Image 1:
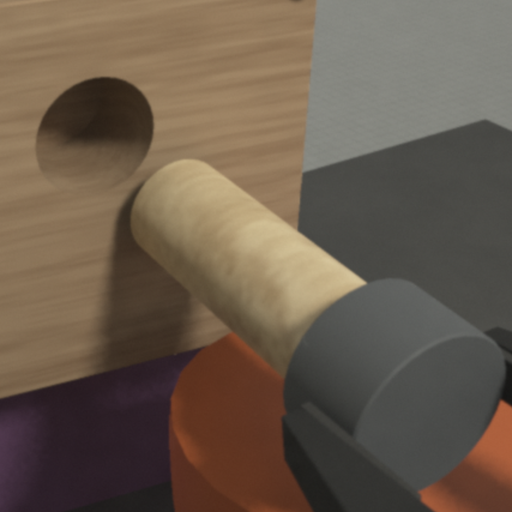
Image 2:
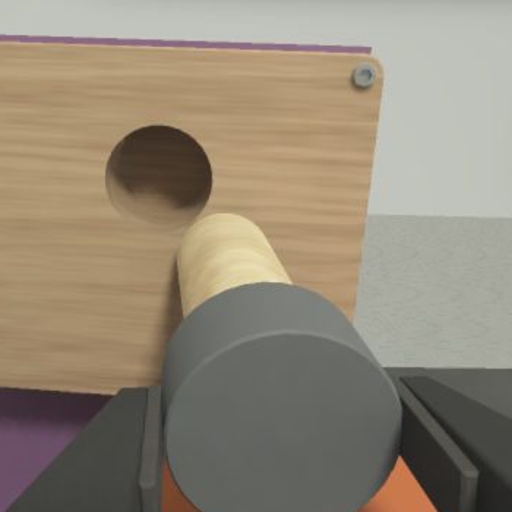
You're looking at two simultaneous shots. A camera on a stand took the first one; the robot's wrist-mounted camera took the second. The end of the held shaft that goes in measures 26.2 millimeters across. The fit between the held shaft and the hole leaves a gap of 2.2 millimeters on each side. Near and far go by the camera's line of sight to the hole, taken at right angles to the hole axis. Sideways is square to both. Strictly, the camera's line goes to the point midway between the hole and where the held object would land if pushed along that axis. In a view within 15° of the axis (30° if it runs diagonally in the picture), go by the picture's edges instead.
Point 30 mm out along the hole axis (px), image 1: (150,190)
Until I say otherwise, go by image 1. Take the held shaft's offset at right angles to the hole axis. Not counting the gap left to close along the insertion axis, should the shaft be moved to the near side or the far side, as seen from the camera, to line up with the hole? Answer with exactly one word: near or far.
near
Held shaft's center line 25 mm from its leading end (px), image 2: (233,290)
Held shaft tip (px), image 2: (223,258)
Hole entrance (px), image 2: (158,179)
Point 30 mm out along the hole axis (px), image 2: (148,200)
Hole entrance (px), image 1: (95,137)
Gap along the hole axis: 5.0 mm
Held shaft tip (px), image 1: (176,207)
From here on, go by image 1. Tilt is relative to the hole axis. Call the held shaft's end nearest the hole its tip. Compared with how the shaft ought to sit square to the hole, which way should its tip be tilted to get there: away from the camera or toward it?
Away from the camera
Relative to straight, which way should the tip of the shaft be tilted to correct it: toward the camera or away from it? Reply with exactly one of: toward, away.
away
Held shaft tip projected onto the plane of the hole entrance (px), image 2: (222,253)
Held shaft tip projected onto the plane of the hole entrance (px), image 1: (167,199)
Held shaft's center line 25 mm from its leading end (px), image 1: (234,256)
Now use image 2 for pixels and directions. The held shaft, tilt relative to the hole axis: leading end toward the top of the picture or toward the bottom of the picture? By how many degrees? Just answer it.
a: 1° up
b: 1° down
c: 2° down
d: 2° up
d
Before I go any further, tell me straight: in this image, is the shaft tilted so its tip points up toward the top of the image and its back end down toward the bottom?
Yes
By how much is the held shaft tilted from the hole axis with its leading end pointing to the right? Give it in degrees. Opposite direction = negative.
-5
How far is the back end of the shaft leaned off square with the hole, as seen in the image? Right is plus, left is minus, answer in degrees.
5°
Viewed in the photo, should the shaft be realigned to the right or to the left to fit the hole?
Left
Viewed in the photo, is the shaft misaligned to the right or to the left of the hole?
Right
